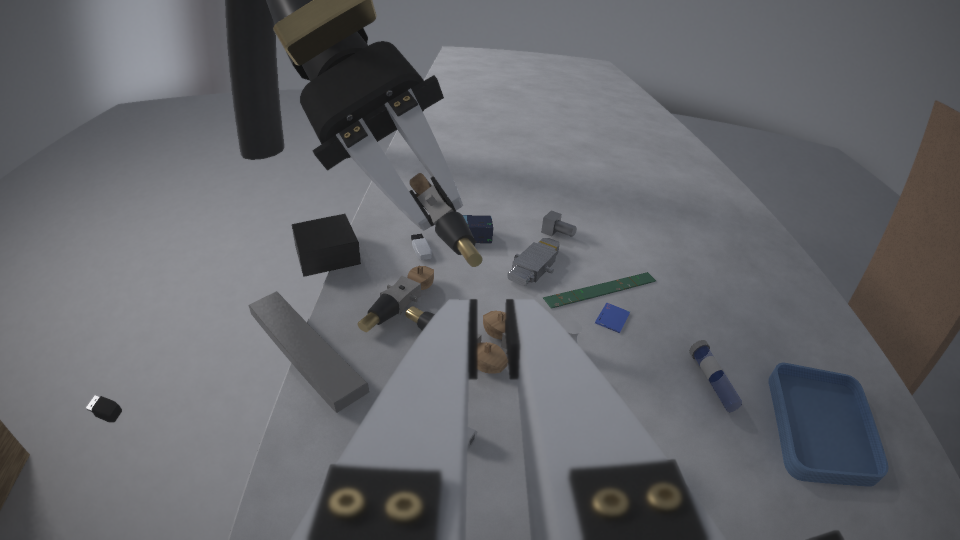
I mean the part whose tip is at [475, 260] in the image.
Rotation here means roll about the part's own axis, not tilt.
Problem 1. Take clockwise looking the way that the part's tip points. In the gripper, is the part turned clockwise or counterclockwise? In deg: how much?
clockwise, 7°
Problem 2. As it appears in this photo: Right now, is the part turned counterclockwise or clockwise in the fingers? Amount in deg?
counterclockwise, 7°
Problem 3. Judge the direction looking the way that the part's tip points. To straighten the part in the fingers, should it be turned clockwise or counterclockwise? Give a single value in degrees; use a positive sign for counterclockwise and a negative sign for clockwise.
+7
